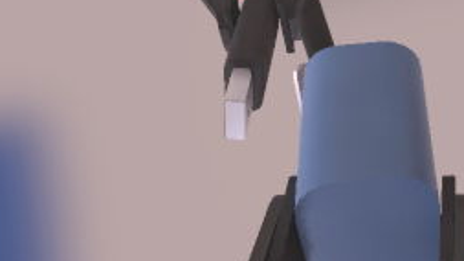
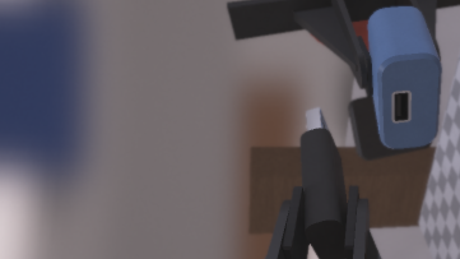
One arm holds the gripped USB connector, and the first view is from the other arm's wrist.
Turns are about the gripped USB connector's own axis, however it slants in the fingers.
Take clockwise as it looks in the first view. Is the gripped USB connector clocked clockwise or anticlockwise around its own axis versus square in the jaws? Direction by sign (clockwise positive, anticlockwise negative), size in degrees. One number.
12

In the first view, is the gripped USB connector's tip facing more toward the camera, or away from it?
toward

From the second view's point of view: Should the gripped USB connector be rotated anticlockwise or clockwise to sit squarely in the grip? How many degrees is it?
clockwise, 12°

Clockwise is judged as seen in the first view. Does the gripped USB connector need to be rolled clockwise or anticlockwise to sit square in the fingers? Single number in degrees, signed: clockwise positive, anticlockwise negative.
-12

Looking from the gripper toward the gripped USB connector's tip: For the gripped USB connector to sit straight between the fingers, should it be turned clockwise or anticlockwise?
clockwise
